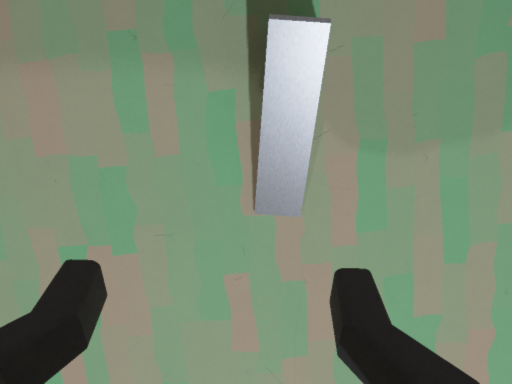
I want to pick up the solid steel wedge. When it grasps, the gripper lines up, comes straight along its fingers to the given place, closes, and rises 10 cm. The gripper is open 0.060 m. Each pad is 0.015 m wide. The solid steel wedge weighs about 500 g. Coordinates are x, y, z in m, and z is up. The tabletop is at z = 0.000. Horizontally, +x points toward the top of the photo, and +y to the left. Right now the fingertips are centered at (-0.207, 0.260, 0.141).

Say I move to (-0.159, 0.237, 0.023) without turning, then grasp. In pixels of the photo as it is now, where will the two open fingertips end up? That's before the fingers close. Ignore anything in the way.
(223, 81) and (347, 84)

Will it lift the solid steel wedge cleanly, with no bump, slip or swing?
Yes

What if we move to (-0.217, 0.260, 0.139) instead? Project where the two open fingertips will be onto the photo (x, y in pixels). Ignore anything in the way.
(110, 311) and (328, 318)

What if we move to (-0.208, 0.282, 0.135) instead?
(34, 274) and (250, 280)

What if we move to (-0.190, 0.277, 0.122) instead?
(63, 200) and (267, 206)

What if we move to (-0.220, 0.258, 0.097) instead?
(154, 260) and (319, 265)

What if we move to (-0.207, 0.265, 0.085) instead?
(141, 214) and (298, 219)

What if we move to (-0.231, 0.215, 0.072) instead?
(270, 260) and (413, 264)
